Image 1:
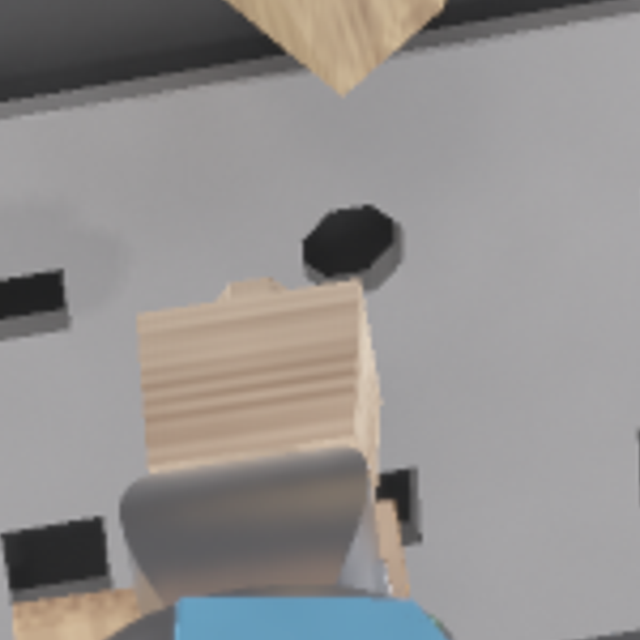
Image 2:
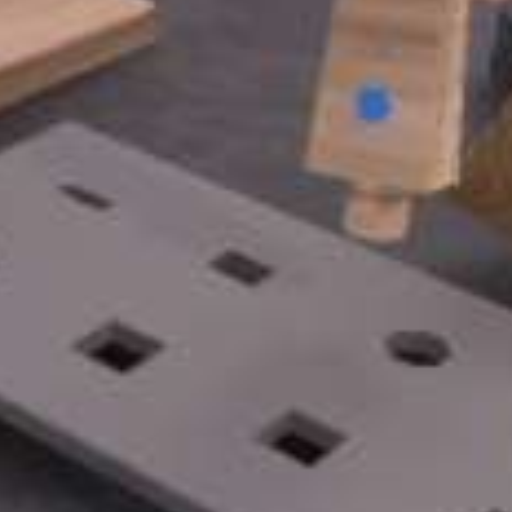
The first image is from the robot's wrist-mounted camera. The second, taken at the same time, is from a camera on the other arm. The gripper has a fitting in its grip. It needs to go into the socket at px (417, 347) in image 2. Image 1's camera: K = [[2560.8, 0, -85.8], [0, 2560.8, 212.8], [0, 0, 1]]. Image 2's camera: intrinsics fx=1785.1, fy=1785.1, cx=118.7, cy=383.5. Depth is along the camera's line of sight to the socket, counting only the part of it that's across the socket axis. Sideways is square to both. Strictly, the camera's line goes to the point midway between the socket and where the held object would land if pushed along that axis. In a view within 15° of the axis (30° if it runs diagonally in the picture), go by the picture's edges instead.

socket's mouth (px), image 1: [353, 251]
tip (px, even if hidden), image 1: [258, 322]
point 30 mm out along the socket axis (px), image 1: [430, 420]
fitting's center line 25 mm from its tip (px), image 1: [259, 425]
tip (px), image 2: [374, 233]
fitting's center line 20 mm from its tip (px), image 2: [389, 104]
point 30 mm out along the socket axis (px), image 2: [450, 175]
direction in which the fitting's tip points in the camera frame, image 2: [-0.07, 0.95, 0.32]
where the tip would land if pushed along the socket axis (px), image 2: [361, 311]
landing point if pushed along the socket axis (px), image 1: [229, 247]
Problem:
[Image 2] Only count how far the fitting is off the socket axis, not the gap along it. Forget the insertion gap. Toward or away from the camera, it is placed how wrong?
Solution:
Too far away from the camera
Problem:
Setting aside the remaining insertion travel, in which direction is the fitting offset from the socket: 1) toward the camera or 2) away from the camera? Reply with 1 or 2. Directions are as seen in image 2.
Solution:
2
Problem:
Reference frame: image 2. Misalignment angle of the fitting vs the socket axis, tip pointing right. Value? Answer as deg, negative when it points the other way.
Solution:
3
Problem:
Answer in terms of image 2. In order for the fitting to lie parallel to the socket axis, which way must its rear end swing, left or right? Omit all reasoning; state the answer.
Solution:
right
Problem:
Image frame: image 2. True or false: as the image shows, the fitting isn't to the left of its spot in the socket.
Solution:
False
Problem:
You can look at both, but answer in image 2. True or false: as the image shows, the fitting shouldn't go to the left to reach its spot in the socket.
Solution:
True
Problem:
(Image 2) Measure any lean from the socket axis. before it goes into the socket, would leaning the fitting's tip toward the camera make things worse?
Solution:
yes
